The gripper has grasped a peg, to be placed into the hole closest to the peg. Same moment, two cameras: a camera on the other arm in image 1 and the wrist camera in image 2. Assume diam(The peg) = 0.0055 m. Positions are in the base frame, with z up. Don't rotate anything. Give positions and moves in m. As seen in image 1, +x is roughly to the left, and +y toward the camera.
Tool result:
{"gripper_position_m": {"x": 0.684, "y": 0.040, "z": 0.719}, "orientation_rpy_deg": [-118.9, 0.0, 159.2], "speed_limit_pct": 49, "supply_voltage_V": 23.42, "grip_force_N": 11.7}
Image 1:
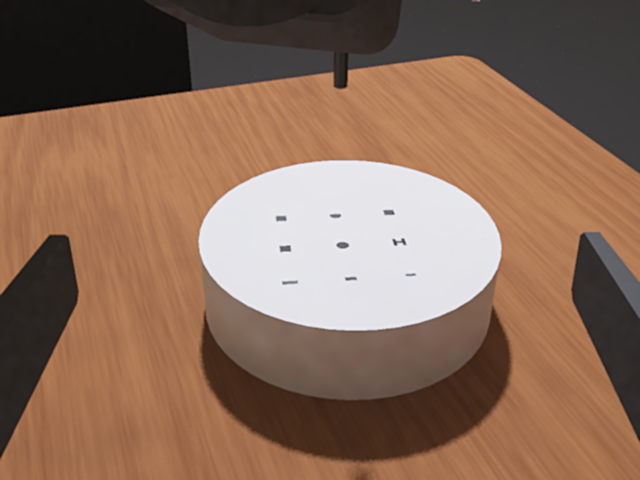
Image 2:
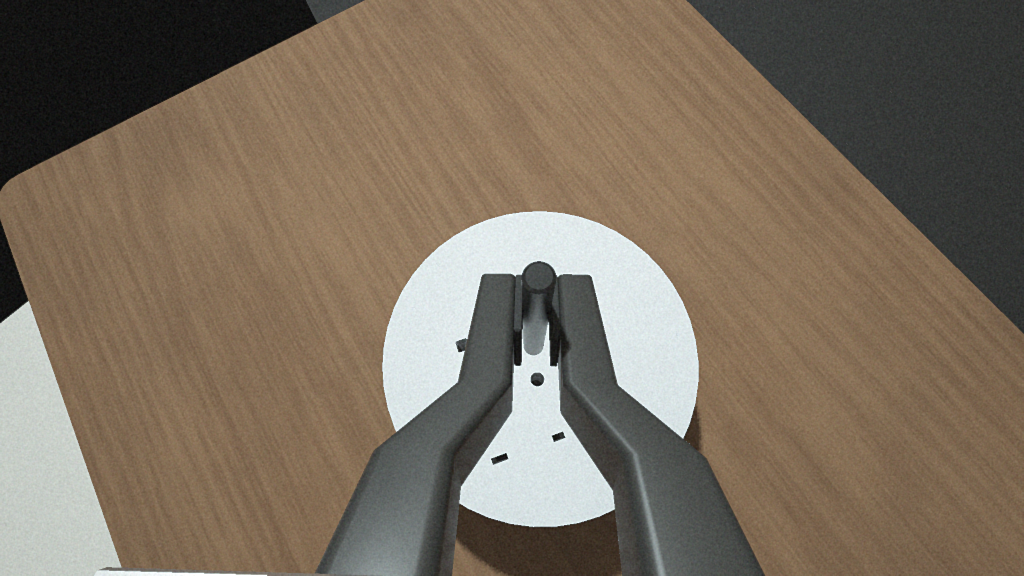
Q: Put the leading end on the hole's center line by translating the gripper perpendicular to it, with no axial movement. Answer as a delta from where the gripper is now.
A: {"x": -0.002, "y": 0.001, "z": 0.000}

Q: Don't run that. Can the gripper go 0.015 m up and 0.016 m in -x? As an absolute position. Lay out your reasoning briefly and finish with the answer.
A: Now at {"x": 0.684, "y": 0.040, "z": 0.719}
Move by {"x": -0.016, "y": 0.000, "z": 0.015}
x: 0.684 - 0.016 = 0.668
y: 0.040 + 0.000 = 0.040
z: 0.719 + 0.015 = 0.734
So: {"x": 0.668, "y": 0.040, "z": 0.734}
